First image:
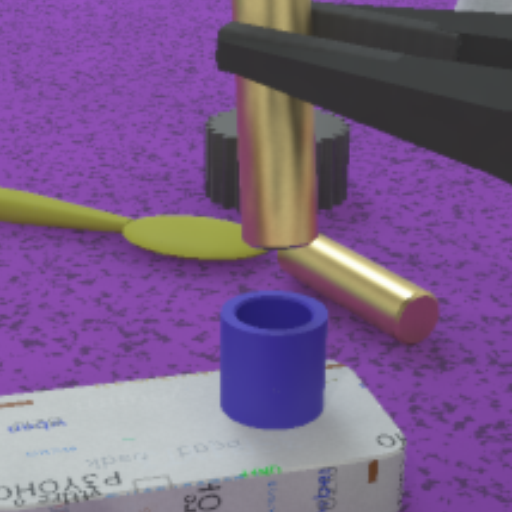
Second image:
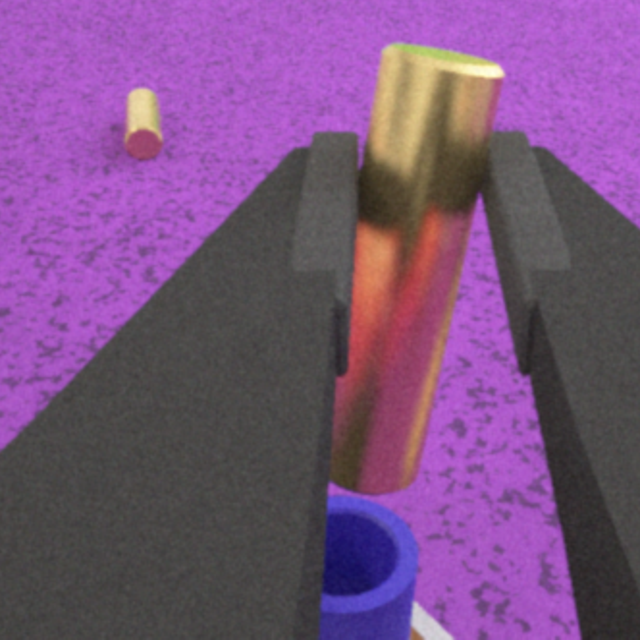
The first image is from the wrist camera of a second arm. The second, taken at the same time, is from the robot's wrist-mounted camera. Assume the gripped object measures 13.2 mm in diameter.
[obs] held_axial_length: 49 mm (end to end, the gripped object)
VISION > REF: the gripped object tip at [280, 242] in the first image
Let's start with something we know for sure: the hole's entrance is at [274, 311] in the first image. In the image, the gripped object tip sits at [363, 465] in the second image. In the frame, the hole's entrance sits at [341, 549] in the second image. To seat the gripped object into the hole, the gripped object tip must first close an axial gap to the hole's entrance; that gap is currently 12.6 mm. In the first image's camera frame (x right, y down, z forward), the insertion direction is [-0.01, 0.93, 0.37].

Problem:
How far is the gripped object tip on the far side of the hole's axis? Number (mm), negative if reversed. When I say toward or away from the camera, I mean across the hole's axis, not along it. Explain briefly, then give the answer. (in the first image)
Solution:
The first image: tip at [280, 242], hole at [274, 311]
The second image: tip at [363, 465], hole at [341, 549]
Let g be the gap along the axis, d the offset away from the first image's camera, and s the offset to the right in the first image
s ≈ 0.7 mm
In the first image it looks 12.2 mm out along the axis: 0.91 g + 0.42 d = 12.2
In the second image it looks 1.8 mm across the axis (right is positive): 0.92 d + 0.4 s = 1.8
Solving: g = 12.6 mm, d = 1.7 mm
=> 1.7
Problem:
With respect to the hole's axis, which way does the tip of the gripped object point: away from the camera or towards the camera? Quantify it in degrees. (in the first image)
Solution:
8° towards
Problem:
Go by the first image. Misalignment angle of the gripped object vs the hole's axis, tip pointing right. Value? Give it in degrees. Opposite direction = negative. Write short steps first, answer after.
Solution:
Tip at [280, 242]
30 mm back along its center line: [273, 68]
If it were straight, that would be at [285, 72]
The difference has a component of 11.6 px left
At about 6.05 px/mm, that's 11.6 / 6.05 = 1.9 mm
Its top leans asin(1.9 / 30) = 4° that way, so its tip points right
=> 4
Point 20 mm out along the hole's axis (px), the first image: [277, 205]
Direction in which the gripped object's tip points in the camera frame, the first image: [0.05, 0.97, 0.24]
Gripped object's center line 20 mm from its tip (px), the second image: [394, 308]
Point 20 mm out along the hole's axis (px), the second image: [352, 411]
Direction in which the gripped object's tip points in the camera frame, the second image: [-0.18, 0.96, 0.23]
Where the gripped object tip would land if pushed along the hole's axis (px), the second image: [356, 550]
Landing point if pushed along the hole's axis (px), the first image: [278, 308]
